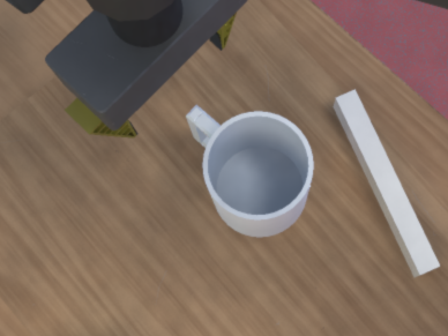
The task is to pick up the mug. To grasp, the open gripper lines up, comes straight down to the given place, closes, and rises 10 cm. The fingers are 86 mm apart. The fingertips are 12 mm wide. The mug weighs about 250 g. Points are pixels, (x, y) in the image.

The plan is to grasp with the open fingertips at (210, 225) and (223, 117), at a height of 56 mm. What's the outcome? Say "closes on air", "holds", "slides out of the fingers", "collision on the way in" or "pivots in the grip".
holds
